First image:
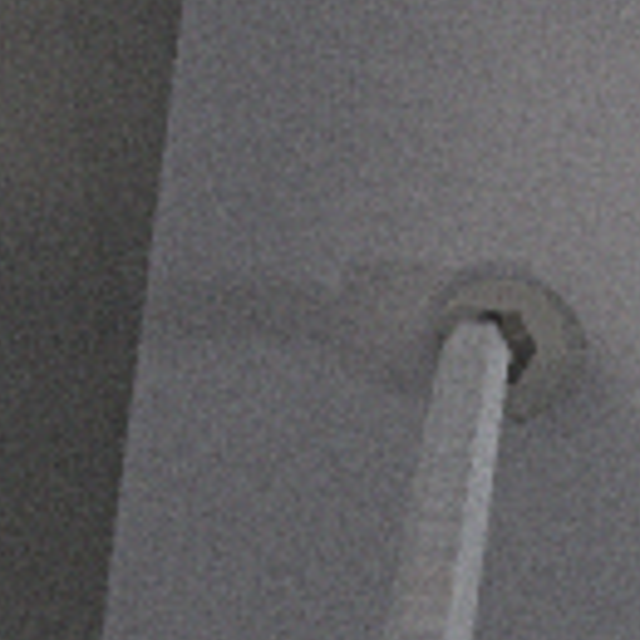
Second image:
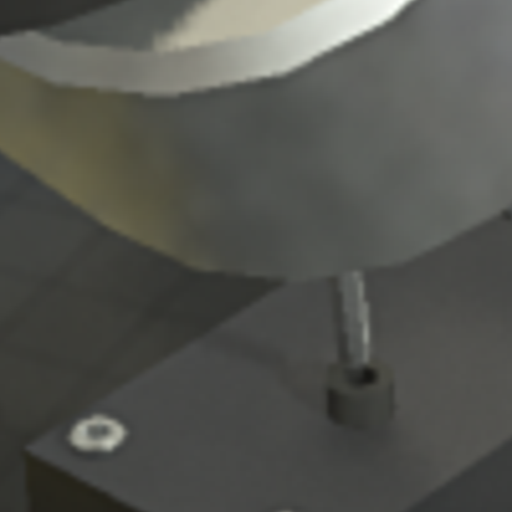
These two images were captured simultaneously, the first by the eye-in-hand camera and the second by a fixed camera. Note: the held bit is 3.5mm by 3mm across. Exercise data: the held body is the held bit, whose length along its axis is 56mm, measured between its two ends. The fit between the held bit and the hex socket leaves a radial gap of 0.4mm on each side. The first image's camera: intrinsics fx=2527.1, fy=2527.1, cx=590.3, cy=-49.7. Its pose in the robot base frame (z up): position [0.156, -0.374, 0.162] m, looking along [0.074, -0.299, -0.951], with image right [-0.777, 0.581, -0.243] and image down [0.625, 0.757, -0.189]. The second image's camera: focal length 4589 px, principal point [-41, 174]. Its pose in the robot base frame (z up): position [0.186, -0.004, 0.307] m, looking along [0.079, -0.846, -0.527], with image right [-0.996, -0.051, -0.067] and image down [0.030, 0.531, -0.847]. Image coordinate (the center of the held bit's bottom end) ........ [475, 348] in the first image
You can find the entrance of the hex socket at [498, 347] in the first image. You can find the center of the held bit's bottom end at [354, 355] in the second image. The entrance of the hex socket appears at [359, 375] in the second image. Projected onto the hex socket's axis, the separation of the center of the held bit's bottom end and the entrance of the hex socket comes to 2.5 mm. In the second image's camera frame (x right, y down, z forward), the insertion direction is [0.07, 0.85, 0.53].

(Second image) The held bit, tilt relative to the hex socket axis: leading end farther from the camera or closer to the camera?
farther
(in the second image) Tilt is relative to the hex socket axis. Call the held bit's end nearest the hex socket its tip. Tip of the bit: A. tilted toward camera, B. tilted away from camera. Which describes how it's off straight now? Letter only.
B
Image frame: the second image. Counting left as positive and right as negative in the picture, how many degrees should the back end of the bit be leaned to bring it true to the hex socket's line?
-3°
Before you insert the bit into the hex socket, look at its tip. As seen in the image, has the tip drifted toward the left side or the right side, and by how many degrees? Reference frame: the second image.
The right side, 3 degrees
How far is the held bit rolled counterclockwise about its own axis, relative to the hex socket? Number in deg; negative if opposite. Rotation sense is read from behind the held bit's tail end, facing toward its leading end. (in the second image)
0
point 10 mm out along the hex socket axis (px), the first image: [440, 338]
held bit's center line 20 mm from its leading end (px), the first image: [449, 504]
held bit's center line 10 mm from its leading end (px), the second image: [348, 306]
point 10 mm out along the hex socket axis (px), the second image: [357, 296]
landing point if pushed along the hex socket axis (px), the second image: [355, 375]
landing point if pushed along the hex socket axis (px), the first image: [489, 350]
